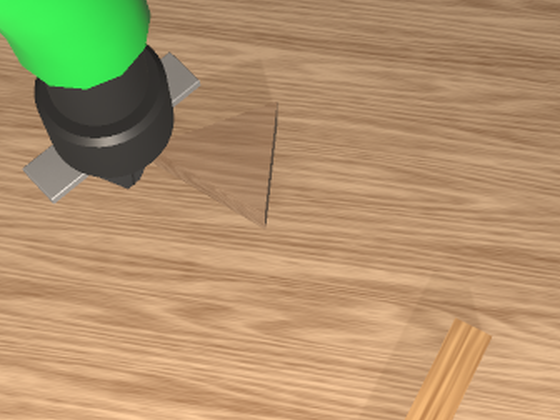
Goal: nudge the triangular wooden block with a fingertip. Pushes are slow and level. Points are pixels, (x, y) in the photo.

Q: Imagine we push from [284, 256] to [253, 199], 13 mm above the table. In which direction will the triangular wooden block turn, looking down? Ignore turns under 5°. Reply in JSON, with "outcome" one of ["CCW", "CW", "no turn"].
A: {"outcome": "no turn"}
